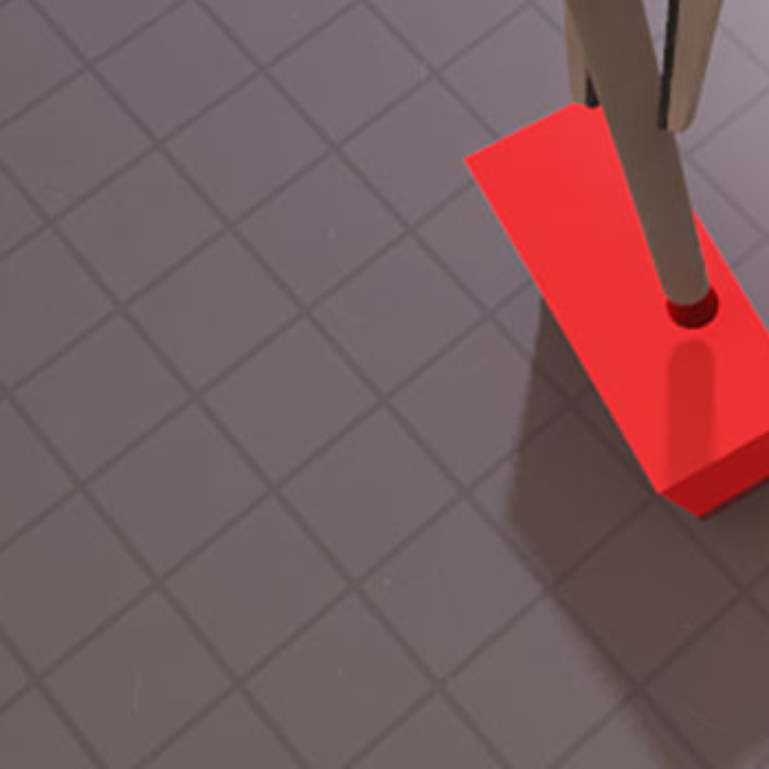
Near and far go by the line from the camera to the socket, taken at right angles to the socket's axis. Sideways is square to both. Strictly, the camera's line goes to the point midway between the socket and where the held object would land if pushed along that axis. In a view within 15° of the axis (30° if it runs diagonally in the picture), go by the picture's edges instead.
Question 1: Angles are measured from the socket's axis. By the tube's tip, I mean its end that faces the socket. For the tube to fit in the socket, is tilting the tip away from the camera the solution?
Yes
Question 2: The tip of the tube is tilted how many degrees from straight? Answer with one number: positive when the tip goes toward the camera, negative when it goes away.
+6°
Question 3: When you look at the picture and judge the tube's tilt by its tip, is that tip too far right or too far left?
The tip is too far left.
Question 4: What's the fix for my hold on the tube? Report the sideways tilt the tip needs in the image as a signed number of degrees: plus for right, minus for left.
8°
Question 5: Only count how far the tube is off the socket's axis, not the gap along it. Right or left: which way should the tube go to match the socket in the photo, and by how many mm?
Left, 1 mm
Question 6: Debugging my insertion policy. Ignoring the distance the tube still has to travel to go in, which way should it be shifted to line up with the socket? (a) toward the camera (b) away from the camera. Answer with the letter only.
a
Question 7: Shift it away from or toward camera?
Toward
